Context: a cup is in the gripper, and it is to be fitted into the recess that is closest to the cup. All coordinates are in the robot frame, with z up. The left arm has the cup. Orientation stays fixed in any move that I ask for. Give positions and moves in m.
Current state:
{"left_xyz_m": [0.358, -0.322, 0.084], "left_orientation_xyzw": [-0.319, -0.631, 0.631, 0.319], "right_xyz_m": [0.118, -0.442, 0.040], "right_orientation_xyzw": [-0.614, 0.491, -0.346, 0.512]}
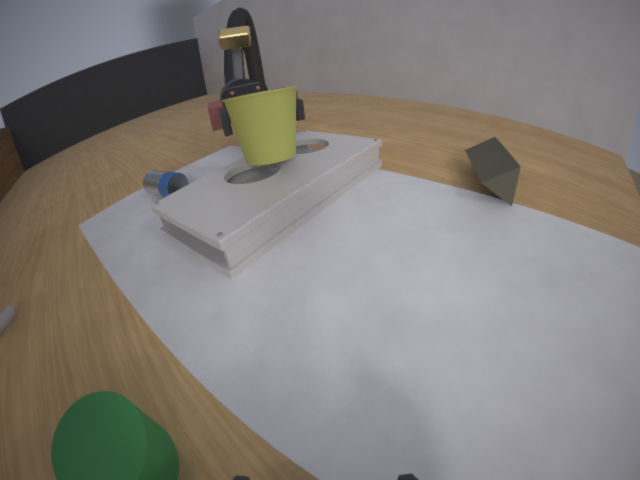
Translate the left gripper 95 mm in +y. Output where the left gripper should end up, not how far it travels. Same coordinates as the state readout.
[0.358, -0.227, 0.084]

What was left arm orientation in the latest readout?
[-0.319, -0.631, 0.631, 0.319]
